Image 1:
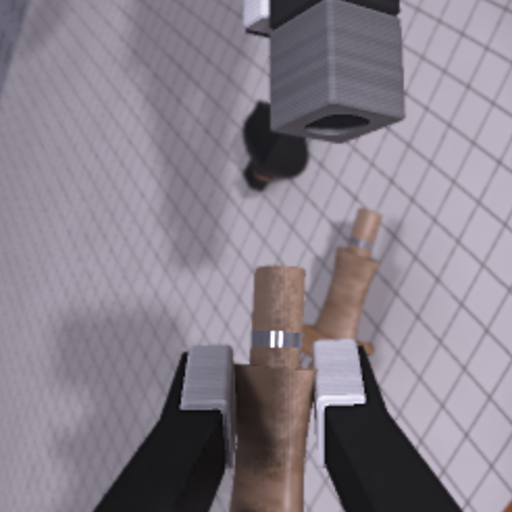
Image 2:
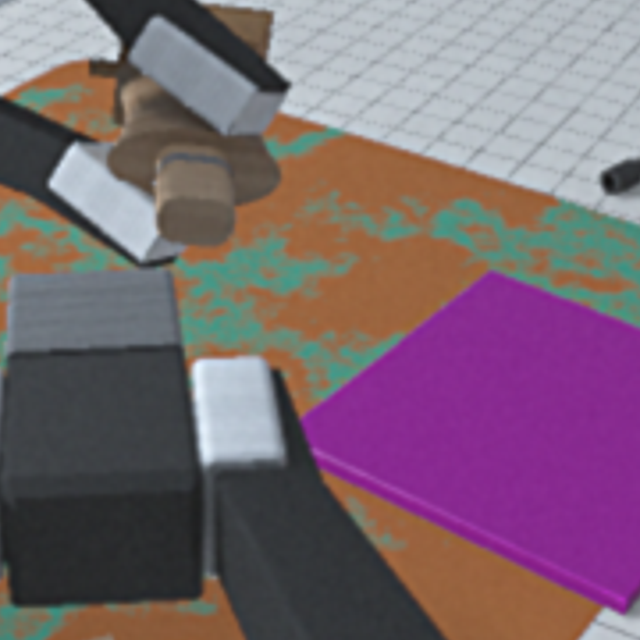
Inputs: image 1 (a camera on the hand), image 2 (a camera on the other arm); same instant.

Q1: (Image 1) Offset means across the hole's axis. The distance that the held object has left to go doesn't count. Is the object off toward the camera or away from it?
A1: away
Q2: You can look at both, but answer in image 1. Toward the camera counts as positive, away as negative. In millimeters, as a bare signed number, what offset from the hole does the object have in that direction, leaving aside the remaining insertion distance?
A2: -10
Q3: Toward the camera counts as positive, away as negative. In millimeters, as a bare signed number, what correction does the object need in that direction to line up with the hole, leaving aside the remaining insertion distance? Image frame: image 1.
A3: 10
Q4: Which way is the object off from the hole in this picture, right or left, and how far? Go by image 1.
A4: Left, 10 mm
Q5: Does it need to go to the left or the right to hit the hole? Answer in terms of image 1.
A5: right
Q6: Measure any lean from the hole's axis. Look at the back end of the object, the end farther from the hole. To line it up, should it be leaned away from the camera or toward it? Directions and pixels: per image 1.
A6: Toward it
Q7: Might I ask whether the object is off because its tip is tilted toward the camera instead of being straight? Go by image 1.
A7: Yes
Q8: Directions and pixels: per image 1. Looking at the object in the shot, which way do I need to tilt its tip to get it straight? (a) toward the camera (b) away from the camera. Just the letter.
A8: b
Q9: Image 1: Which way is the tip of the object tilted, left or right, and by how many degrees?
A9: Right, 3 degrees
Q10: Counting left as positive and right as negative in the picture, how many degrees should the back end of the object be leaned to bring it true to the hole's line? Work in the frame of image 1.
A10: -3°
